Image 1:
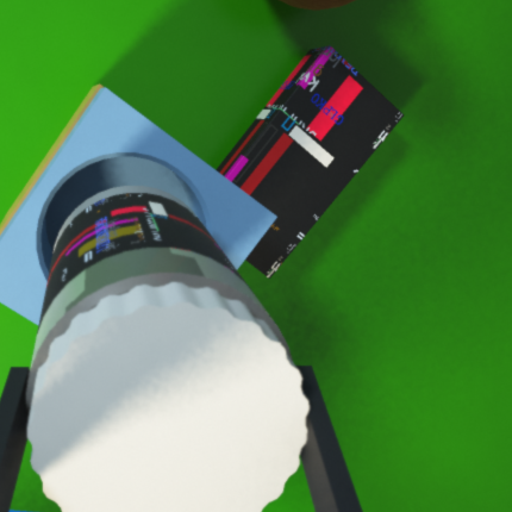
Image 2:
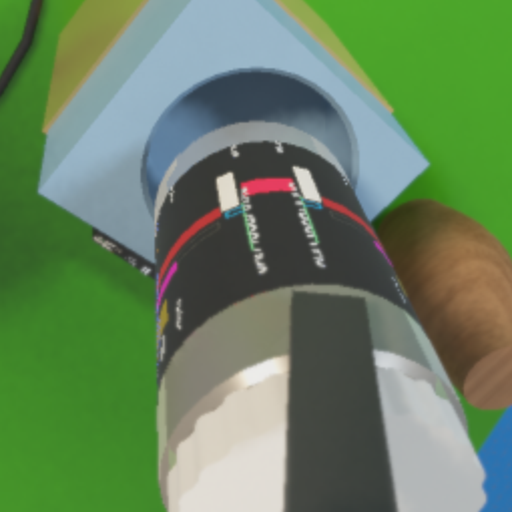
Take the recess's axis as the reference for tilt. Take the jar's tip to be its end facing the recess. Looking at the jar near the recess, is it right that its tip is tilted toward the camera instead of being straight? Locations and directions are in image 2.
No
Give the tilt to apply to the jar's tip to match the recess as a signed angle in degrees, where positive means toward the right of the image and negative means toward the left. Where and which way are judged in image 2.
-2°
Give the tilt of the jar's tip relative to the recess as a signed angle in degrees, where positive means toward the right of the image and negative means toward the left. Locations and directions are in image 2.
+2°
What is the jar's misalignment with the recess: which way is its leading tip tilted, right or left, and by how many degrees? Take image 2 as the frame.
Right, 2 degrees
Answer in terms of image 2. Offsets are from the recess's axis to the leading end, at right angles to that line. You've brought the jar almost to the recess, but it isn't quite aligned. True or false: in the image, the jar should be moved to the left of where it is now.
False
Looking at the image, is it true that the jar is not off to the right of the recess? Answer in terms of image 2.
Yes
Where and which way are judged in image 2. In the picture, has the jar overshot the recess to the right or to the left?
It has overshot to the left.
